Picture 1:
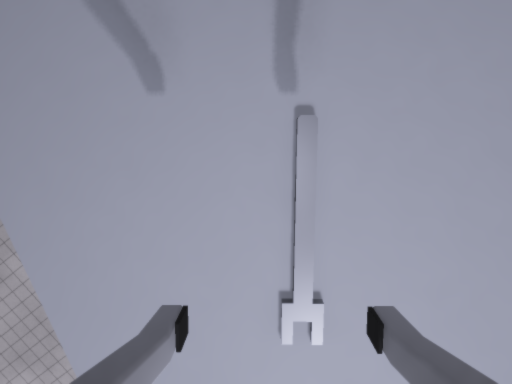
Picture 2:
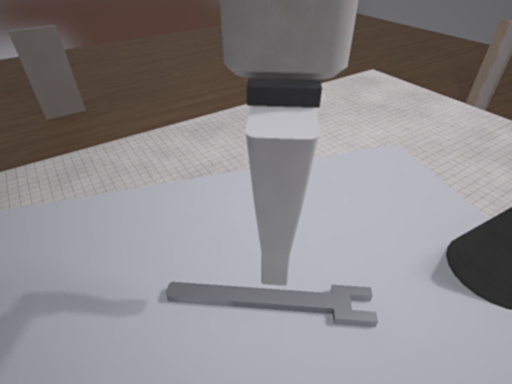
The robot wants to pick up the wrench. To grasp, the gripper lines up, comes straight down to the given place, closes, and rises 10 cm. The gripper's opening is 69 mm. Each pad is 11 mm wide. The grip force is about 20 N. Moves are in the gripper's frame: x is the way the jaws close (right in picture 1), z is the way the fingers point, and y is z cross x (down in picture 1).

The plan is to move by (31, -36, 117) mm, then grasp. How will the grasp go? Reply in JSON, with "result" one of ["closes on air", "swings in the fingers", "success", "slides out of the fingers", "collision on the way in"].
{"result": "success"}

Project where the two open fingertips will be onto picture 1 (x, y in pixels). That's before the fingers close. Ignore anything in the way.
(264, 188) and (364, 188)
